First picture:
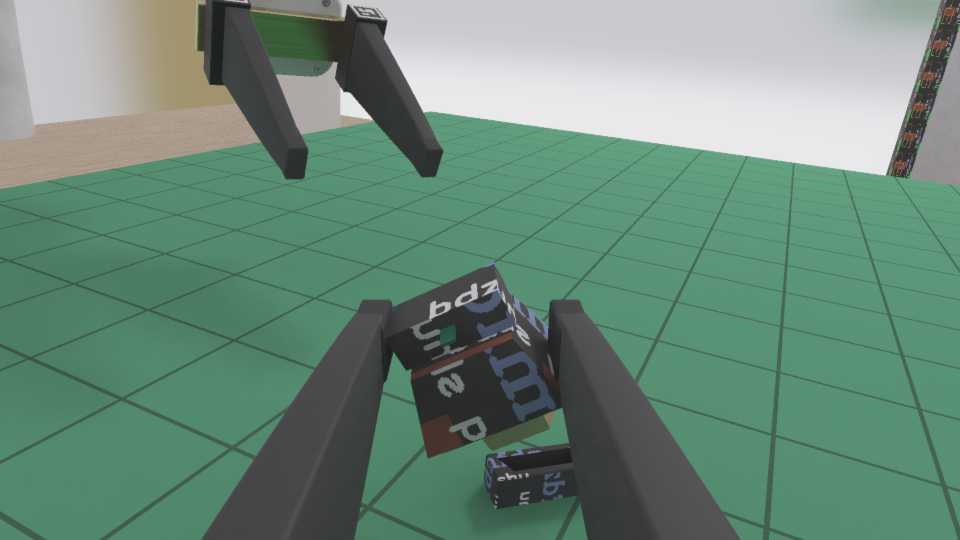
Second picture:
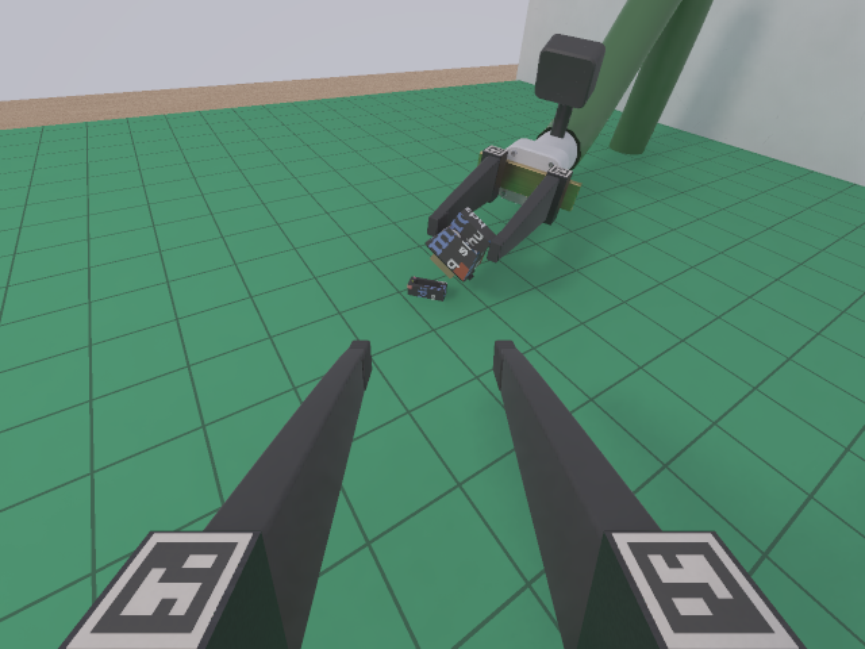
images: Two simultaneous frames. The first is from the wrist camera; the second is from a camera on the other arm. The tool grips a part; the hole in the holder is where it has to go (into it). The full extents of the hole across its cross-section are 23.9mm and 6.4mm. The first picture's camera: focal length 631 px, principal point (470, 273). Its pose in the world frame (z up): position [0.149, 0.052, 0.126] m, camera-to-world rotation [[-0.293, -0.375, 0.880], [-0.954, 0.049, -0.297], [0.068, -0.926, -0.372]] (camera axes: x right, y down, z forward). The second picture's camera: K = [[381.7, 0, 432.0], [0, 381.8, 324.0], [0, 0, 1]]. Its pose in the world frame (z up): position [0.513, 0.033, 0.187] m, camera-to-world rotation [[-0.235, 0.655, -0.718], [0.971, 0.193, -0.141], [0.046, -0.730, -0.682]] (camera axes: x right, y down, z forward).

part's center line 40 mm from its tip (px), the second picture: (473, 231)
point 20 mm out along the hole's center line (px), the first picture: (547, 400)
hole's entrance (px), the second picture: (427, 283)
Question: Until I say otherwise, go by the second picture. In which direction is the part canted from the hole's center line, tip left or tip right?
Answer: left
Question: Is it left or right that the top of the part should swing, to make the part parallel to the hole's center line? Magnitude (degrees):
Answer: left, 29°
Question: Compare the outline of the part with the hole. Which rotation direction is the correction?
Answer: Counterclockwise
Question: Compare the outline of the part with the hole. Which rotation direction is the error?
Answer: Clockwise
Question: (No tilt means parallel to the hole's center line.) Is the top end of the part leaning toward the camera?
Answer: Yes
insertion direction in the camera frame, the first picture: [-0.07, 0.93, 0.37]
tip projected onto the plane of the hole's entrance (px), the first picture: (515, 474)
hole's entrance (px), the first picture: (539, 459)
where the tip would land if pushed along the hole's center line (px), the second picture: (440, 282)
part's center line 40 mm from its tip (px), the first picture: (453, 321)
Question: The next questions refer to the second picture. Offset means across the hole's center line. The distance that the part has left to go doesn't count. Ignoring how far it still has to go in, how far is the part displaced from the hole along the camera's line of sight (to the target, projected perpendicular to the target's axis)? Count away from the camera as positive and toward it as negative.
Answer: +2.6 mm
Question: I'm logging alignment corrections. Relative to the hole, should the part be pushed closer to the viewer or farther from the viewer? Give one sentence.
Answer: It should be pushed closer to the viewer.
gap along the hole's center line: 13.5 mm
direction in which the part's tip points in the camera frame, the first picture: [0.44, 0.79, 0.43]
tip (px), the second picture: (441, 267)
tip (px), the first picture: (520, 433)
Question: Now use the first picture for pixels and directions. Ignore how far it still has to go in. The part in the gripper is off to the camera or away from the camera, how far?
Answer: To the camera, 8.1 mm.
